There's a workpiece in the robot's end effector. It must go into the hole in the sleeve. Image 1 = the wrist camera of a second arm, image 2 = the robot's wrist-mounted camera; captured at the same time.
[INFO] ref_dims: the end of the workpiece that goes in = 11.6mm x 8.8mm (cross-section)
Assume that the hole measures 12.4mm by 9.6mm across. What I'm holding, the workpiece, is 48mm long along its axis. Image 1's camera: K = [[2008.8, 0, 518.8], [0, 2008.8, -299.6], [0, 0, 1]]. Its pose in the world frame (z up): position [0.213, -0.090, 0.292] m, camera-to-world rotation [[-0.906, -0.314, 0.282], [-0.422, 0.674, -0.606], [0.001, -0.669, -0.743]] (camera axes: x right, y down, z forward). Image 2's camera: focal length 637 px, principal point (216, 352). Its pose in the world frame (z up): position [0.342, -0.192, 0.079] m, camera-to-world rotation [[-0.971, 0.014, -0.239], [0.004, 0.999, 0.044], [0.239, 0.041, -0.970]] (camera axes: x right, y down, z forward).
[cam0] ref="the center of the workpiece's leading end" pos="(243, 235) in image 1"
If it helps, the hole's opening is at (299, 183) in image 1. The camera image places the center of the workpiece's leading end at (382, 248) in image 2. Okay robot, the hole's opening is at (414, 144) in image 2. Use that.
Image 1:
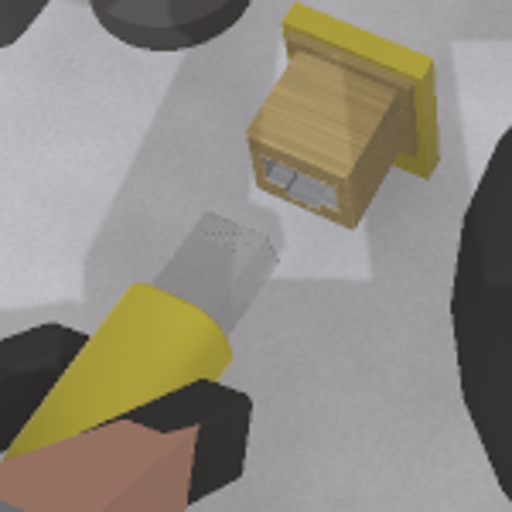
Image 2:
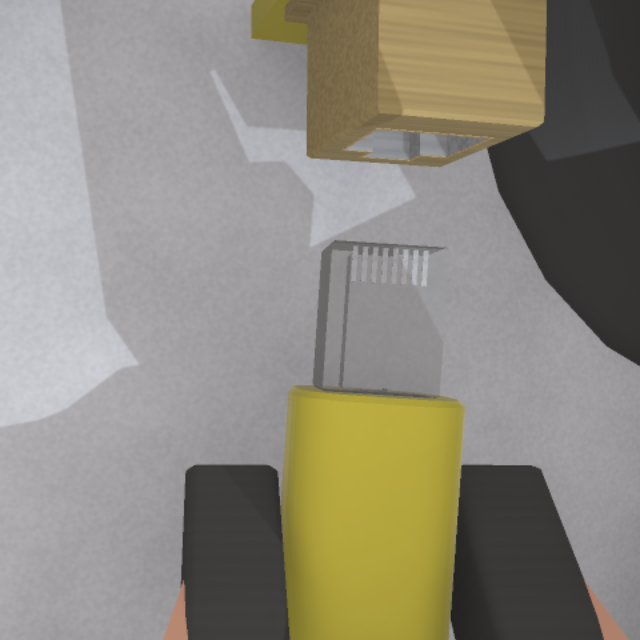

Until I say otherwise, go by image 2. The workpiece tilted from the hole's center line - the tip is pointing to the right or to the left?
Right
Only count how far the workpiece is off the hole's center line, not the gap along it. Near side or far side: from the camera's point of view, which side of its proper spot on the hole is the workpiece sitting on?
Near side
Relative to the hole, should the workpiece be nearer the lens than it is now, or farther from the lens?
Farther
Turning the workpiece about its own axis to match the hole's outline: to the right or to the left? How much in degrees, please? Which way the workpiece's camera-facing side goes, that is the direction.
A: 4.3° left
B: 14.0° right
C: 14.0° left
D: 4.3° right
B
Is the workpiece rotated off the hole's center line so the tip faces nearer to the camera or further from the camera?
Further
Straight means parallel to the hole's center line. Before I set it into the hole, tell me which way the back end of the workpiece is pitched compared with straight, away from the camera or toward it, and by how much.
Toward the camera by 2.7°
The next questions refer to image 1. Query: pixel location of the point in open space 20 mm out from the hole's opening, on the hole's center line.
(231, 296)
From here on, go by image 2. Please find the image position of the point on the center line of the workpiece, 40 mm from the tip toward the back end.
(356, 630)
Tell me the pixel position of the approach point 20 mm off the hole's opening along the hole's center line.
(411, 336)
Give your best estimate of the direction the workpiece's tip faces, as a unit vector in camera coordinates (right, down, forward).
[0.07, -1.00, -0.01]
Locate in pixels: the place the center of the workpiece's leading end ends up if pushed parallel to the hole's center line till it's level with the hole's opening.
(383, 142)
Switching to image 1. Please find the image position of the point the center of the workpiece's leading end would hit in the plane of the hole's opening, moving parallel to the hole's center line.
(280, 175)
